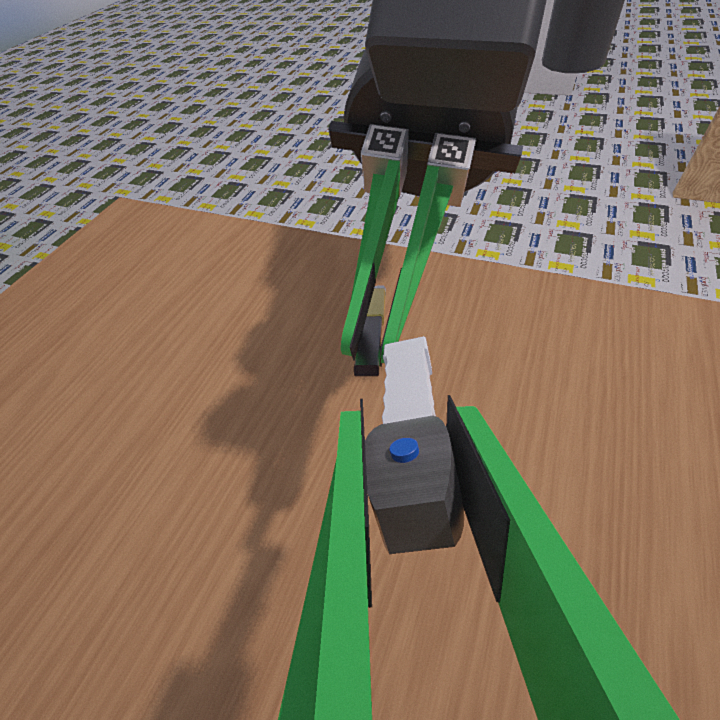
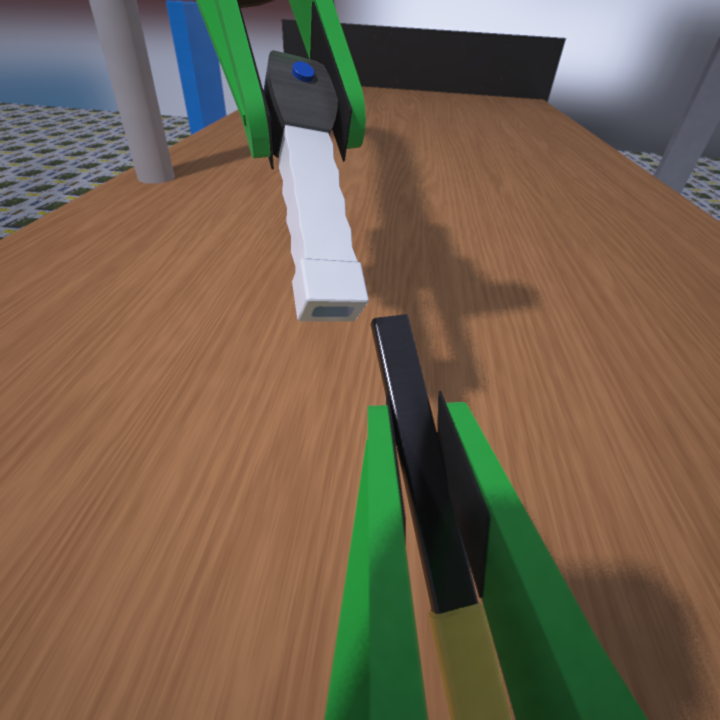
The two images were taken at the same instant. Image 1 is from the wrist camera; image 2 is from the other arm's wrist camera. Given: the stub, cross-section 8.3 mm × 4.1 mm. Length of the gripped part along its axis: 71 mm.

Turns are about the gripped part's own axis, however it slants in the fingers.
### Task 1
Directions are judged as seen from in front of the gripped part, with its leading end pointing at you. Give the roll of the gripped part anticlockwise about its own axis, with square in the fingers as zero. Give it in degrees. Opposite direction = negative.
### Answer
-12.6
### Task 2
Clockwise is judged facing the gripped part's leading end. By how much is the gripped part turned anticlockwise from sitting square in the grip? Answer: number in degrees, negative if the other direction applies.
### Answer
-12.6
